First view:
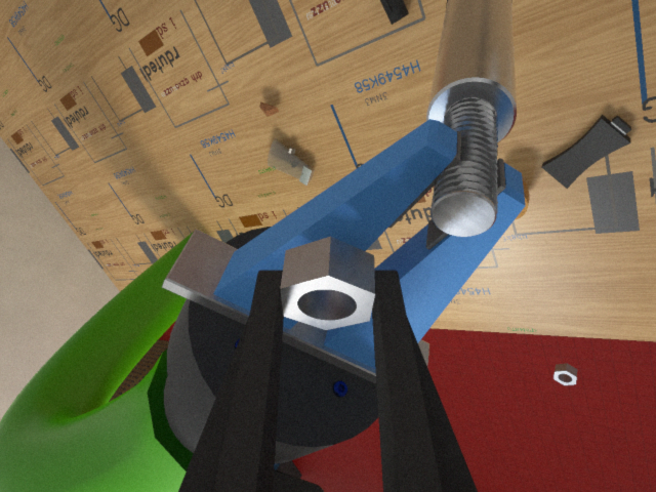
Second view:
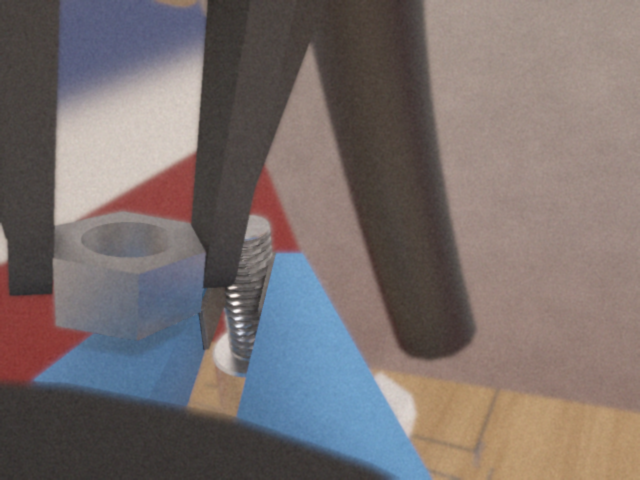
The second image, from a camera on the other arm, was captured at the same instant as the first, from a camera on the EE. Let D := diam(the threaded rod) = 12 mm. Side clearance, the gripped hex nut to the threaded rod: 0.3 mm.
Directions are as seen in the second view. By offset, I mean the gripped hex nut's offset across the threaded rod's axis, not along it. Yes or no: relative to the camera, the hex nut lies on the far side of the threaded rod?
No

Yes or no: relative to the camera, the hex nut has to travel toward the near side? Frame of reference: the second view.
No

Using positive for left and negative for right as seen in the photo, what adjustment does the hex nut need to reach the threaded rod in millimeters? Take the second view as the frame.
-21 mm

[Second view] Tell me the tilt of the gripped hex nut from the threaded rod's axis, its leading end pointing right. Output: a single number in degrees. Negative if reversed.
-11.3

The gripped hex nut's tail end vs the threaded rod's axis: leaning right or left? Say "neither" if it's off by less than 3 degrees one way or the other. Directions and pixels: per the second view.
right

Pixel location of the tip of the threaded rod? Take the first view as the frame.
(462, 216)

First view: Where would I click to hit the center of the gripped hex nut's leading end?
(329, 266)

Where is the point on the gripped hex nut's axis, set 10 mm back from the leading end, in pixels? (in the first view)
(327, 304)

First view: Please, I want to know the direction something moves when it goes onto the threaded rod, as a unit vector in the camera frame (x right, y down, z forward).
[0.25, -0.75, 0.61]

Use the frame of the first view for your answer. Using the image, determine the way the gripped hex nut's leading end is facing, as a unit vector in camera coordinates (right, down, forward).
[0.05, -0.78, 0.63]

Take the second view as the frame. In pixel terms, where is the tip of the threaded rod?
(242, 225)

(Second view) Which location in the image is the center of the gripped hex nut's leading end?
(128, 300)

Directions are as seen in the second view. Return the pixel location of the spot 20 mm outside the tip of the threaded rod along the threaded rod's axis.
(232, 129)

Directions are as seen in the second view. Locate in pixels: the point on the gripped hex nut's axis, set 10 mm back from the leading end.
(129, 239)

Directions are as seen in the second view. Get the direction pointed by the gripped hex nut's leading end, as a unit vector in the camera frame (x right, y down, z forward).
[-0.15, 0.92, 0.35]

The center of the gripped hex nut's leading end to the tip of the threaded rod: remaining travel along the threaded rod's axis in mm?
2 mm

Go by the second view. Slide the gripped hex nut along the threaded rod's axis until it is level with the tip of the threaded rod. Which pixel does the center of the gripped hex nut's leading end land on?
(131, 311)

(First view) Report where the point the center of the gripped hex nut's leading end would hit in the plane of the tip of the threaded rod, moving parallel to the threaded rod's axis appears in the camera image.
(331, 260)

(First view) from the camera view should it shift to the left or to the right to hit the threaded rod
to the right

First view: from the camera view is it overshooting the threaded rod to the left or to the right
to the left

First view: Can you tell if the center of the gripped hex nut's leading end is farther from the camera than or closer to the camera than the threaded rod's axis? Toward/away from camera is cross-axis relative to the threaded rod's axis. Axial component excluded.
farther

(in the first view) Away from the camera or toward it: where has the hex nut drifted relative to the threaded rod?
Away from it
